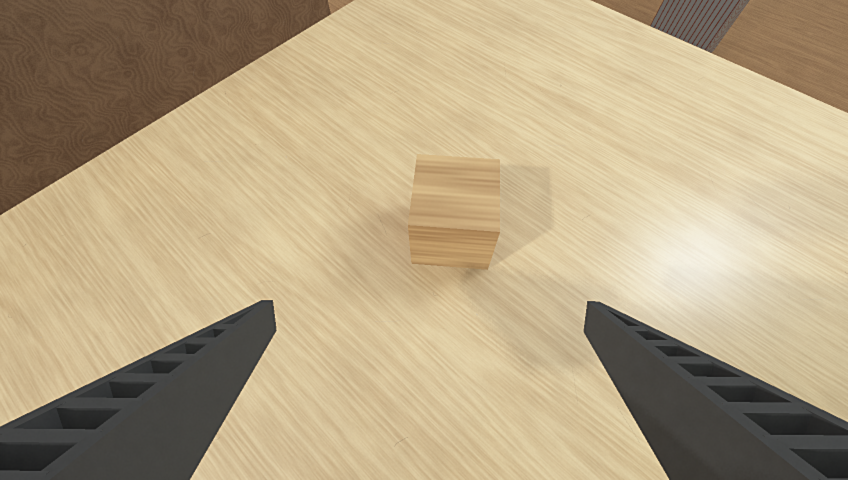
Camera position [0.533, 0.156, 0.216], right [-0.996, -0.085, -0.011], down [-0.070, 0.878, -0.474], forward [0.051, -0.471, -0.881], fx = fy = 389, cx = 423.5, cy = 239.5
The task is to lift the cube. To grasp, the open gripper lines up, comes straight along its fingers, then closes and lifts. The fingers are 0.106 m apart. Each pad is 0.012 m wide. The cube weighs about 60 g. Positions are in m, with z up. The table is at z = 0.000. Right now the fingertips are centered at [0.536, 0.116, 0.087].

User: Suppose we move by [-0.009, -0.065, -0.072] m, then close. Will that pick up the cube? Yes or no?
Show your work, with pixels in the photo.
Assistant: Open fingertips: [361, 245] and [544, 245]
Their height above the table: 0.015 m
Way in: clear.
The fingers overlap it by 0.018 m from their tips.
Width at the pads: 0.046 m
Once gripped, the pads press on it head-on.
Weight: about 60 g
Center of mass: [453, 213]
The pads can hold that.
Answer: Yes
